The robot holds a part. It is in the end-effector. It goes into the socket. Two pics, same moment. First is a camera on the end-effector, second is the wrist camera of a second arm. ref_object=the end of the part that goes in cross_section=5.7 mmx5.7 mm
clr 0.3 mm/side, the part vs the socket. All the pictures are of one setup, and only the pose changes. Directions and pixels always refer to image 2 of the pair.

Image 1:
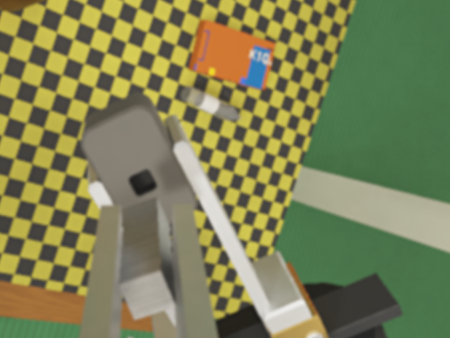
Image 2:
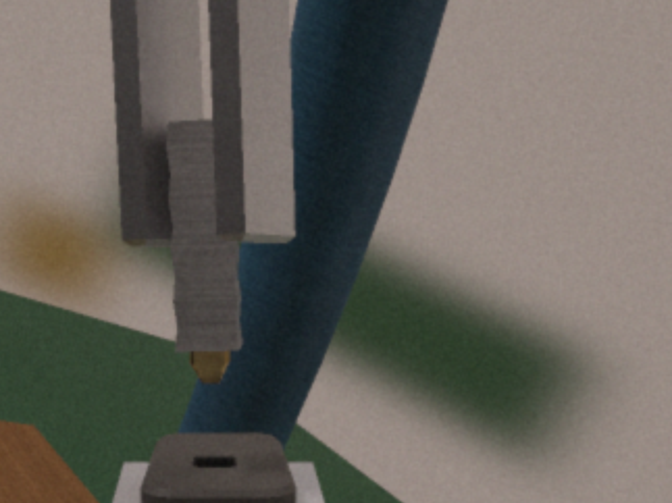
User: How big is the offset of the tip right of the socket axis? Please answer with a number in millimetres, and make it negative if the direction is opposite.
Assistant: -1

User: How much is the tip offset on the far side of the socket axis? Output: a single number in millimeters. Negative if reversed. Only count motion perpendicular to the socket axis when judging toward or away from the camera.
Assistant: -2

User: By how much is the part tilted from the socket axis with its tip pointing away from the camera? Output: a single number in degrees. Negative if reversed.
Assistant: 0.0

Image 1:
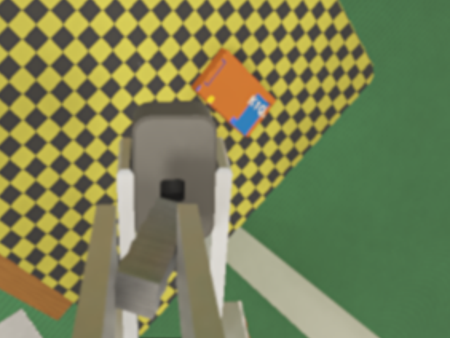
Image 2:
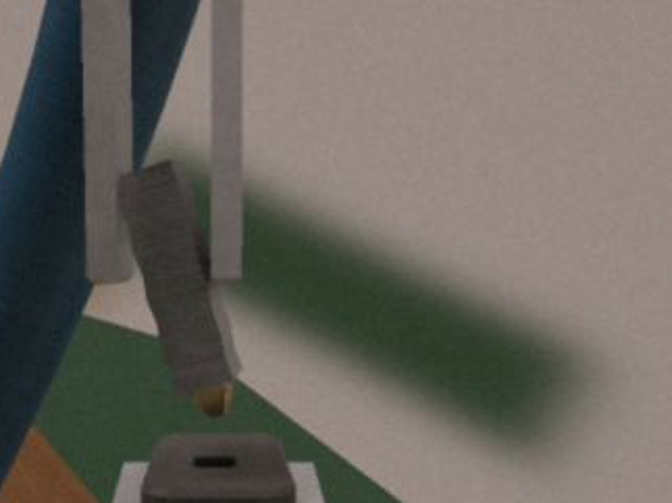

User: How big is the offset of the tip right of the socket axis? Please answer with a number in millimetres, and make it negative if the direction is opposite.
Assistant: 1

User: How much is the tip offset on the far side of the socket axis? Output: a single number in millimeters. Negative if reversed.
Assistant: -2

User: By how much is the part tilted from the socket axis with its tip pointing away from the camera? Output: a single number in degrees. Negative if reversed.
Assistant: 1.5

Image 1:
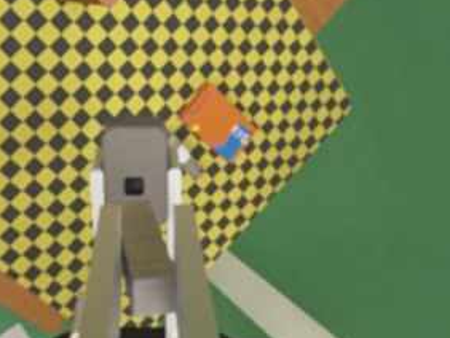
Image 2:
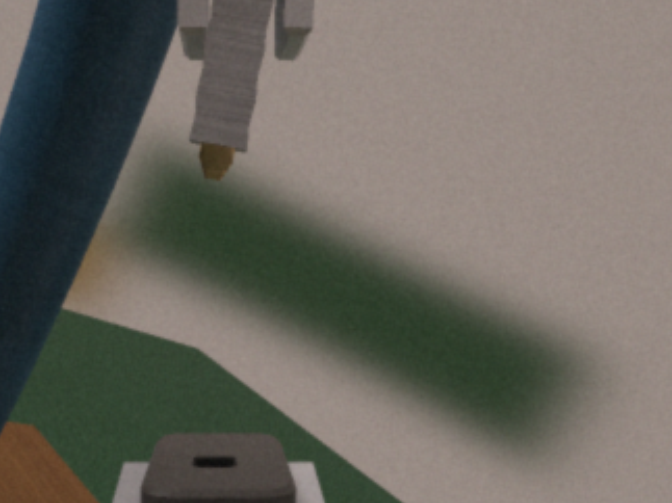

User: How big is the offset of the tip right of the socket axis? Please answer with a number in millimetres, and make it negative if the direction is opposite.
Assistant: 0

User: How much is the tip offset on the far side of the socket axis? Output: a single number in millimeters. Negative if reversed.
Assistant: 10

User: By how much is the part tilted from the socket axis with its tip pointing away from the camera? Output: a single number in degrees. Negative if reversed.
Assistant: 5.7

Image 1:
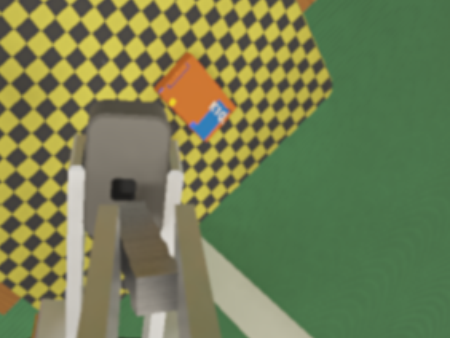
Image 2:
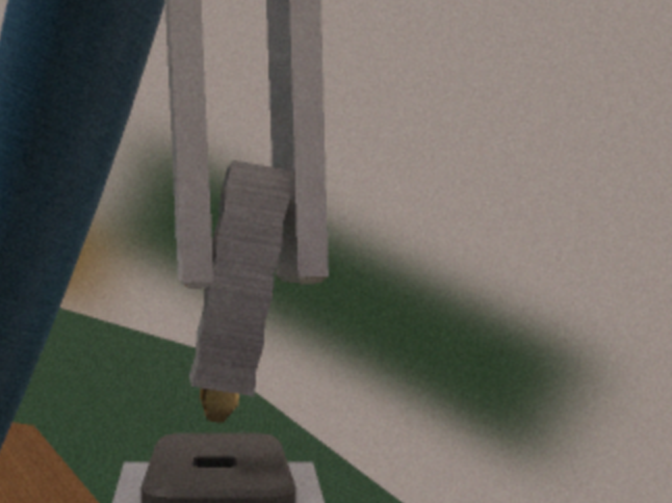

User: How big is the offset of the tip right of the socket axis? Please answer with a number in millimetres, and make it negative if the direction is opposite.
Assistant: 0

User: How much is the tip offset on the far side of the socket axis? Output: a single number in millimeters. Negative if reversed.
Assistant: -3

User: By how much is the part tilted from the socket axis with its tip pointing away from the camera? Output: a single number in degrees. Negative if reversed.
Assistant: -0.8

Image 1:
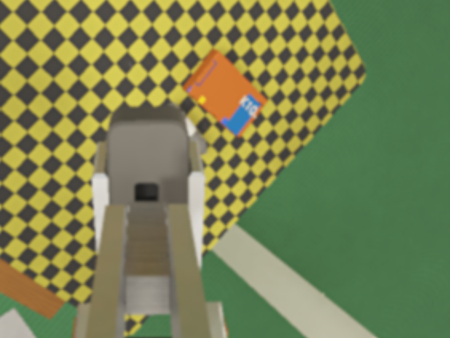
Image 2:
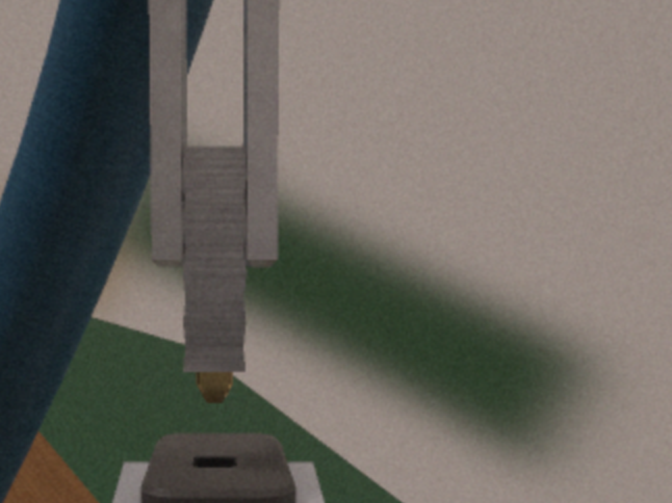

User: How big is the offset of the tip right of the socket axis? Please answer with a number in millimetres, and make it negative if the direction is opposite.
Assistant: 0

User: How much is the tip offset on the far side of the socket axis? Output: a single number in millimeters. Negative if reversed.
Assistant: 0

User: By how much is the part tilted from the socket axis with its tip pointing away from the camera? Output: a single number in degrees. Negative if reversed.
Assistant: 0.0

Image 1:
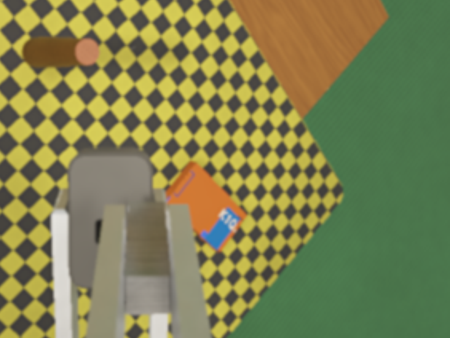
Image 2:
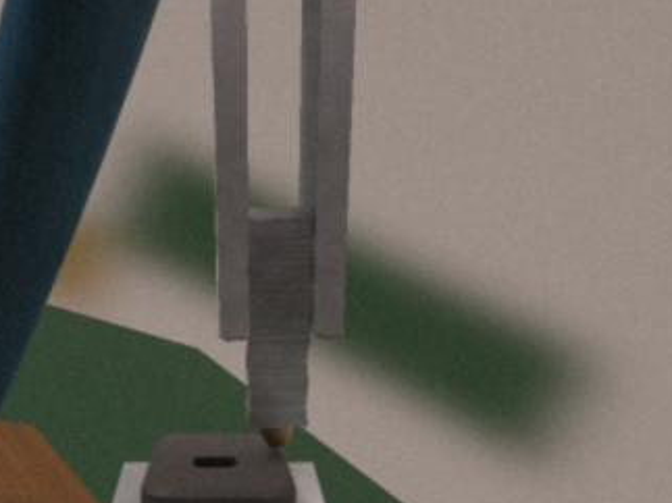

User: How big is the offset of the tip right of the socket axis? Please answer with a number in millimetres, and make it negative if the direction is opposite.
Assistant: 10

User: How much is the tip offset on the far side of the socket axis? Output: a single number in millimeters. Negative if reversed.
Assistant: 7

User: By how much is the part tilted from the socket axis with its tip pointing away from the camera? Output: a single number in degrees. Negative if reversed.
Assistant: 14.8
